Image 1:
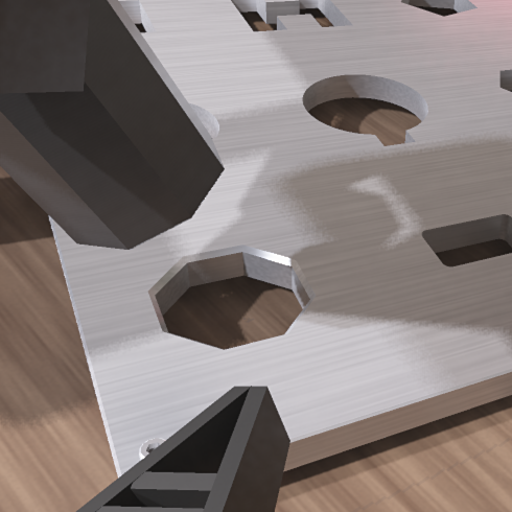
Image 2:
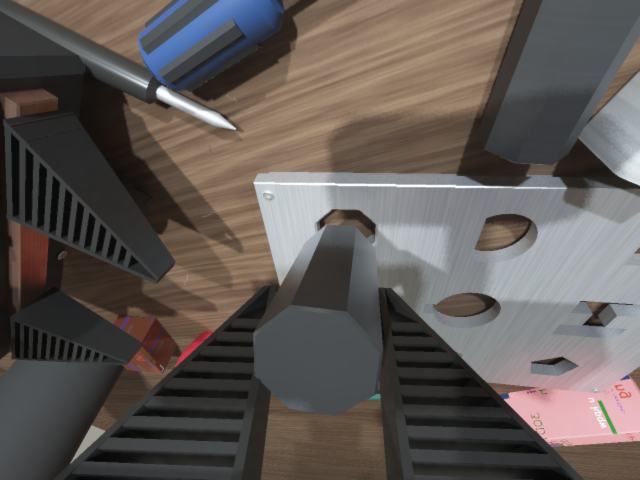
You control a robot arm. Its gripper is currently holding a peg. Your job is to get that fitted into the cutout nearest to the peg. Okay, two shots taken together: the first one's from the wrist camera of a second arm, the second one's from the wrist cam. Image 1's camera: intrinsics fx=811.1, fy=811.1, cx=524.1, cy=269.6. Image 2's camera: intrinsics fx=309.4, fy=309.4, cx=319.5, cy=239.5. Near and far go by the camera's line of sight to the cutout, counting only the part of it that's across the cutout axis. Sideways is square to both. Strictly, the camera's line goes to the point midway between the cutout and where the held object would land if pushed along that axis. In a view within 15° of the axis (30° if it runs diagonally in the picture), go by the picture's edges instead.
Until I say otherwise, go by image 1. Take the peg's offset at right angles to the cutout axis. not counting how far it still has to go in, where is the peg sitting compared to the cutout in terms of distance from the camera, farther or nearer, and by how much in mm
nearer, 3 mm
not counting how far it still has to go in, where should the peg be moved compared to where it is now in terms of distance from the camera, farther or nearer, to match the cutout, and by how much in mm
farther, 3 mm
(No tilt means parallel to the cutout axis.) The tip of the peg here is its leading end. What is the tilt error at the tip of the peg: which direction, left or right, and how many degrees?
Right, 25°
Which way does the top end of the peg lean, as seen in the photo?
Left
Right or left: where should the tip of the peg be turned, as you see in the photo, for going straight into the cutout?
left
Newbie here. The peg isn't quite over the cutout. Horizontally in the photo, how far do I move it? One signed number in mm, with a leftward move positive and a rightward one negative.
-12 mm
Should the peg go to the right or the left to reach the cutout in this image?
The right
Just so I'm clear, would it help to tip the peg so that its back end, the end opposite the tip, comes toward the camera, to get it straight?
No
